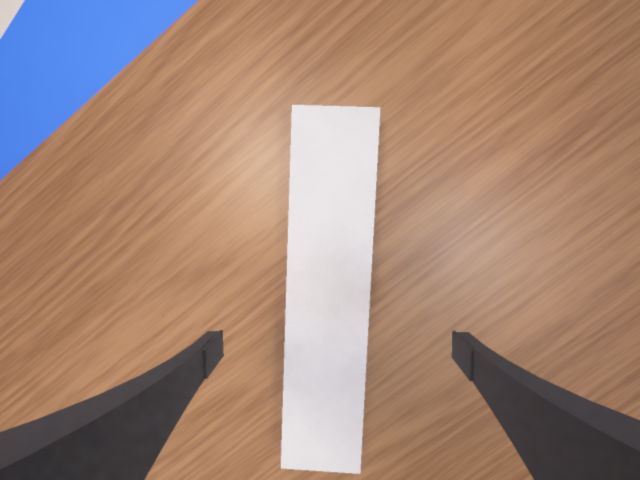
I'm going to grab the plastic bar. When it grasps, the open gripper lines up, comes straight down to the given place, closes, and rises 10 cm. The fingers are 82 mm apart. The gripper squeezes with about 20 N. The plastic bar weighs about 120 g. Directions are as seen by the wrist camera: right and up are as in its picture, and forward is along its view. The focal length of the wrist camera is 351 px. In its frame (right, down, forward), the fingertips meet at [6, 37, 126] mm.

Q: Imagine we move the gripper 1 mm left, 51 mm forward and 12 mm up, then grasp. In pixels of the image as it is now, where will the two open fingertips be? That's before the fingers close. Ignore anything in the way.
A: [249, 291] and [412, 290]

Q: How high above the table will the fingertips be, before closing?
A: 9 mm

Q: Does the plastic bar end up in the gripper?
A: Yes

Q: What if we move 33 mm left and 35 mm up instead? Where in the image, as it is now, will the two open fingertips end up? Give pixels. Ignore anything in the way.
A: [134, 247] and [359, 246]

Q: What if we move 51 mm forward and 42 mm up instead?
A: [251, 231] and [413, 229]

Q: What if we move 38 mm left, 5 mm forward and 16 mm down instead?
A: [125, 382] and [342, 384]
